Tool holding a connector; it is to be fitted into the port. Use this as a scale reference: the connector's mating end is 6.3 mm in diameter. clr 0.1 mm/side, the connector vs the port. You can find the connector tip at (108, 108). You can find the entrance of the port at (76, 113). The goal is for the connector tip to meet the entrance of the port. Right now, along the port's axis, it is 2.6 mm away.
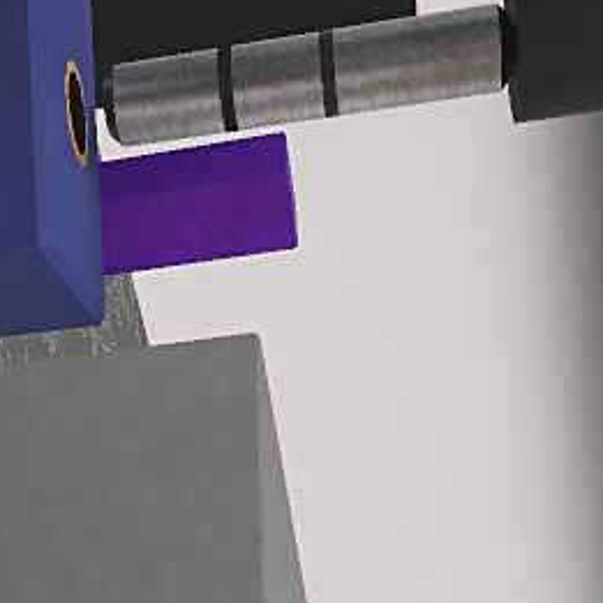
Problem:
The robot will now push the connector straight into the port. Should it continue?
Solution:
Yes. It's lined up and straight, so slide it straight in.
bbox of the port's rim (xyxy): [67, 71, 85, 155]
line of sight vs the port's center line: 80°
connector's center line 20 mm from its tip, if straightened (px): (370, 67)
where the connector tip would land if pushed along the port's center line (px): (76, 113)
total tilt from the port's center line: 0°
